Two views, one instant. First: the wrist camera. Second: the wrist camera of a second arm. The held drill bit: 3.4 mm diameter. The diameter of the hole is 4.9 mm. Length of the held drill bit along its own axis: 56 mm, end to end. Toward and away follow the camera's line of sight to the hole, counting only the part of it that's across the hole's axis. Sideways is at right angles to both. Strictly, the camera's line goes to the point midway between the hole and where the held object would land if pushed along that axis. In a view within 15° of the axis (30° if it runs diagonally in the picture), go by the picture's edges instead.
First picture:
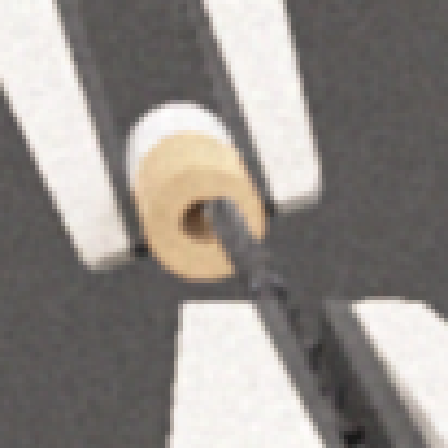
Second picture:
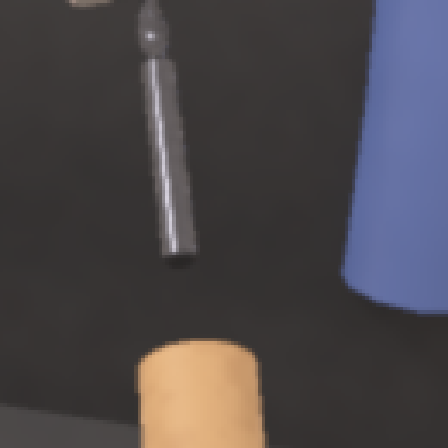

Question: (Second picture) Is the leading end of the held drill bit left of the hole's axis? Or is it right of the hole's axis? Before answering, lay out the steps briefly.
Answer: Leading end at x=180, y=261, hole at x=197, y=368
Gap along the axis ≈ 10.2 mm
Pushed straight in, it lands at x=186, y=350
Its miss has a component of 9.3 px left
Scale that way ≈ 10.03 px/mm
Offset = 9.3 / 10.03 = 0.9 mm
Answer: left

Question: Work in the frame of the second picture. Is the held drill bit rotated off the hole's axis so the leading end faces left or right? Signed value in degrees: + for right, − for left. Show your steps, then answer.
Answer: Leading end at x=180, y=261
30 mm back along its center line: x=153, y=31
If it were straight, that would be at x=164, y=29
The difference has a component of 10.5 px left
At about 9.04 px/mm, that's 10.5 / 9.04 = 1.2 mm
Its rear end leans asin(1.2 / 30) = 2° that way, so its leading end points right
Answer: 2

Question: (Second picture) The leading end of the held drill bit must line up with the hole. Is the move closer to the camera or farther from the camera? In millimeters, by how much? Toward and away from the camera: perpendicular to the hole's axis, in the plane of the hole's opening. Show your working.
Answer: The second picture: leading end at x=180, y=261, hole at x=197, y=368
The first picture: leading end at x=220, y=211, hole at x=204, y=222
Let g be the gap along the axis, d the offset away from the second picture's camera, and s the offset to the right in the second picture
s ≈ -0.9 mm
In the second picture it looks 11.0 mm out along the axis: 0.89 g - 0.45 d = 11.0
In the first picture it looks -0.4 mm out along the axis: 0.31 g + 0.93 d - 0.22 s = -0.4
Solving: g = 10.3 mm, d = -4.1 mm
Answer: 4.1 mm farther
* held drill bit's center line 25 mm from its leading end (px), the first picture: x=268, y=295
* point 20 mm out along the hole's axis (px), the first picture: x=229, y=286
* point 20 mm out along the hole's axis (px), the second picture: x=185, y=201
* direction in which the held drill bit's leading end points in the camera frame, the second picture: [0.04, 0.86, -0.51]
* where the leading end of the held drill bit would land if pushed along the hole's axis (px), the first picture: x=208, y=182
